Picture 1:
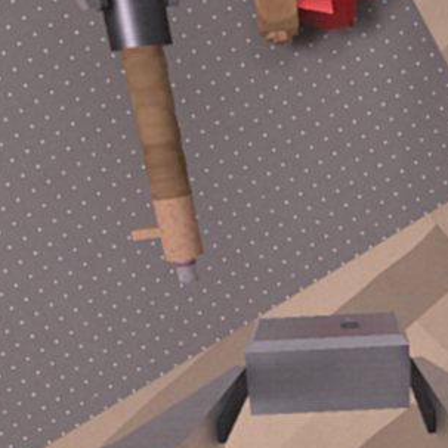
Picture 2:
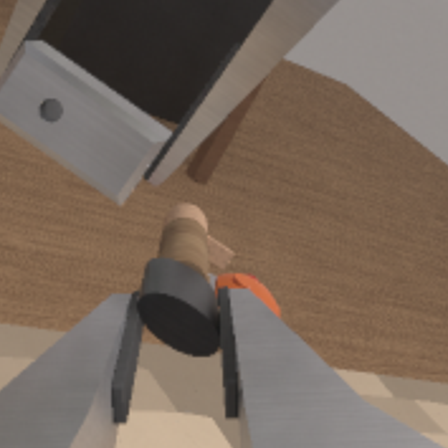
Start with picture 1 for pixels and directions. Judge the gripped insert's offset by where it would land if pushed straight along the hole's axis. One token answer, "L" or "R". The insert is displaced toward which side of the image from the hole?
L
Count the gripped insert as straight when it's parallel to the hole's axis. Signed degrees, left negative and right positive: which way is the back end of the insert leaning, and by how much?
-4°
